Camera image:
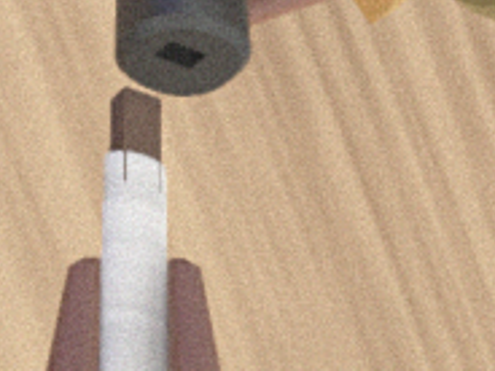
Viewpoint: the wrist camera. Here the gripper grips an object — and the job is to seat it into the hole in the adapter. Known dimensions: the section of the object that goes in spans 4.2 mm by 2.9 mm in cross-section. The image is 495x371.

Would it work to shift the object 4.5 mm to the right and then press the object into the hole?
Yes. It's already straight, so go ahead.
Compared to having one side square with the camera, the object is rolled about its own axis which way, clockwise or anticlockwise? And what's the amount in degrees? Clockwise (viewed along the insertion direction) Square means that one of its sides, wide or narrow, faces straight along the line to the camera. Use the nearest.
31° clockwise
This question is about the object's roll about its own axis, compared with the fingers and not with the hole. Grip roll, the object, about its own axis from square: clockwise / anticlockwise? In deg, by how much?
31° clockwise
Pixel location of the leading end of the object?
(135, 98)
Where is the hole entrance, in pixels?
(180, 55)
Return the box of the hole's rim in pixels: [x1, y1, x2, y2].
[153, 40, 207, 69]
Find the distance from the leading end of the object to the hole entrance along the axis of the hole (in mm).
5.2
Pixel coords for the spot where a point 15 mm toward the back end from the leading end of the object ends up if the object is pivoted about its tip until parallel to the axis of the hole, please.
(134, 244)
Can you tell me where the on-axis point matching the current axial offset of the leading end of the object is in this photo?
(181, 99)
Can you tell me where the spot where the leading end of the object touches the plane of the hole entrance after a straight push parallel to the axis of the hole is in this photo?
(136, 54)
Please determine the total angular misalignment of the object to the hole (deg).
0
